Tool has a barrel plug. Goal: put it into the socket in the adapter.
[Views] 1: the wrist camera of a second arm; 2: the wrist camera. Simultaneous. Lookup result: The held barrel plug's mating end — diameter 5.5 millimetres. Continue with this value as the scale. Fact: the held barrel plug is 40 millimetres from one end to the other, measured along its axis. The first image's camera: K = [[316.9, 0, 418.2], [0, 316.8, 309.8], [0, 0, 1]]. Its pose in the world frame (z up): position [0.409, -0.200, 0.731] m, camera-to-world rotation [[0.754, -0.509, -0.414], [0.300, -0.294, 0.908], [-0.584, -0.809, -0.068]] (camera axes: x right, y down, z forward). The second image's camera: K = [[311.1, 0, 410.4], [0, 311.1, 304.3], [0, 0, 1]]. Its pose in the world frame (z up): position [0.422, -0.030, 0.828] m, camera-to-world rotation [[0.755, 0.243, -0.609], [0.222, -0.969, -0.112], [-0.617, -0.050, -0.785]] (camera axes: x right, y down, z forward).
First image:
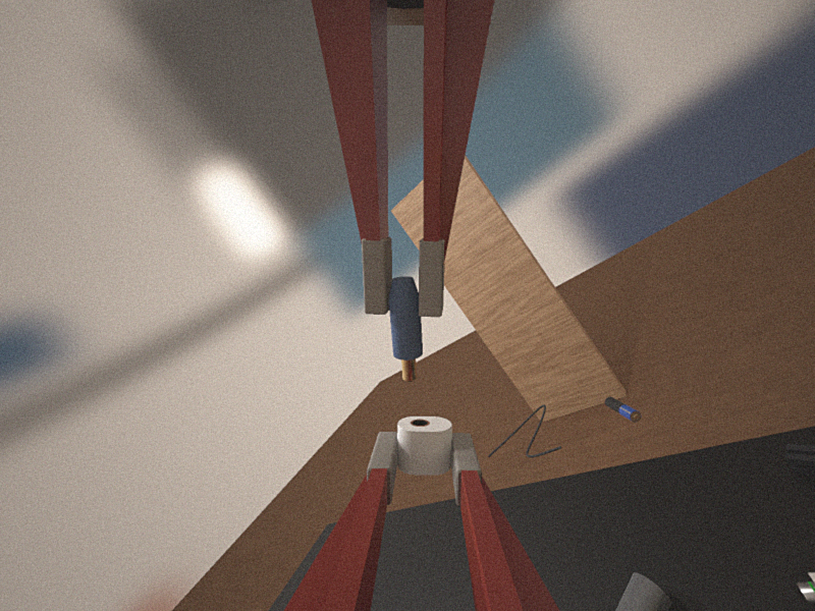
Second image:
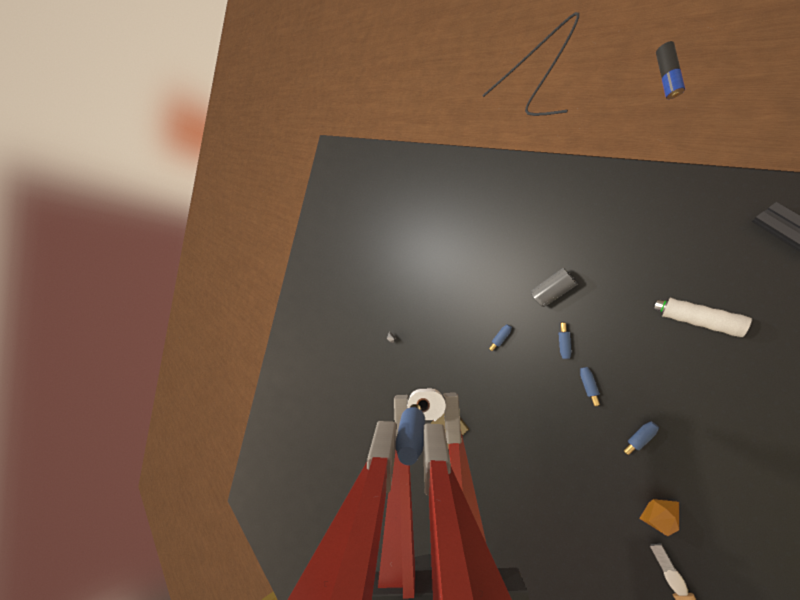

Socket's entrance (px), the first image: (419, 422)
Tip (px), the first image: (409, 379)
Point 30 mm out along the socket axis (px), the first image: (420, 345)
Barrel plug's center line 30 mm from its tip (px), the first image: (404, 305)
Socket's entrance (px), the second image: (423, 405)
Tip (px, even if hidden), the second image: (414, 408)
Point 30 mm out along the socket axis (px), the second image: (423, 414)
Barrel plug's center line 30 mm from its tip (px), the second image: (409, 441)
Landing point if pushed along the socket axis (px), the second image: (415, 403)
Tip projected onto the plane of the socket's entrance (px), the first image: (409, 421)
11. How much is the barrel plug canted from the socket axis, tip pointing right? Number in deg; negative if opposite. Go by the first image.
4
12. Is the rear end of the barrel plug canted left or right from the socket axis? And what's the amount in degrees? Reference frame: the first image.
Left, 4°
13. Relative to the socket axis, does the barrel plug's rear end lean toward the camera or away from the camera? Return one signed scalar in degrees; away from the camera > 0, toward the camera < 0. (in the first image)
-16
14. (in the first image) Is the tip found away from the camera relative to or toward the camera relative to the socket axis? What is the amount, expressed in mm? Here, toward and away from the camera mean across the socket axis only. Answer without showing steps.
Away, 1.1 mm
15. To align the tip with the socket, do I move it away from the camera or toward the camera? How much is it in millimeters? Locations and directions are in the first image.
Toward, 1.1 mm
